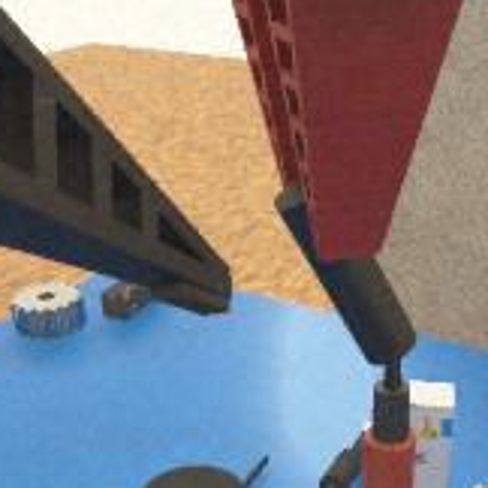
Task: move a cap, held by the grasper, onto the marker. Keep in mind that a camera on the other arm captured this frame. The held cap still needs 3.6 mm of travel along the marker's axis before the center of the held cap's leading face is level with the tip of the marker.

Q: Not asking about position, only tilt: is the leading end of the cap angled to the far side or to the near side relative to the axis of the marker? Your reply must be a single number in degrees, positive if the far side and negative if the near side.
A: 10

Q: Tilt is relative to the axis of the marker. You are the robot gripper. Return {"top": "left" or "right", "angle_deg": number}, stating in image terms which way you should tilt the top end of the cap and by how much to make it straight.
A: {"top": "right", "angle_deg": 27}

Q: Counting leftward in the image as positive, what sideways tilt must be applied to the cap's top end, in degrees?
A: -27°

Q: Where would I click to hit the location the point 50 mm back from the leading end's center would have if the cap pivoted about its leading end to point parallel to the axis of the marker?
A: (399, 158)

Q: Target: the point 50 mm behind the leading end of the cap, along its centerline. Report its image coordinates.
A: (304, 192)

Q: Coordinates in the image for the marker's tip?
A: (393, 352)

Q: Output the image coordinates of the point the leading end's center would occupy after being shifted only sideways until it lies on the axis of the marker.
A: (394, 340)

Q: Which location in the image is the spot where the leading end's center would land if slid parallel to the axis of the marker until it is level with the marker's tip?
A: (391, 359)

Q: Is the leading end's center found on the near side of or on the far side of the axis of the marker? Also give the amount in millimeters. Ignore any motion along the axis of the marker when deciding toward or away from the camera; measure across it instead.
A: near side, 4.6 mm

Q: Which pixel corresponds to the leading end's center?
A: (391, 347)
